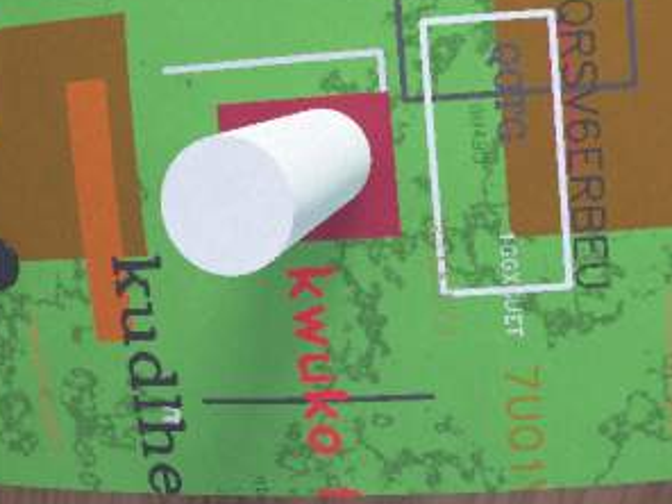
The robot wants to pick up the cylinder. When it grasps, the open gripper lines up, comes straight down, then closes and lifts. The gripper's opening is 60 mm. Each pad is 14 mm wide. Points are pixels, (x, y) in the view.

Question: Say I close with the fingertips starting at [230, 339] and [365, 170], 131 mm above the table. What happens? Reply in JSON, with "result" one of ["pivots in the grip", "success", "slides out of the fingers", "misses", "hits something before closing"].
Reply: {"result": "misses"}
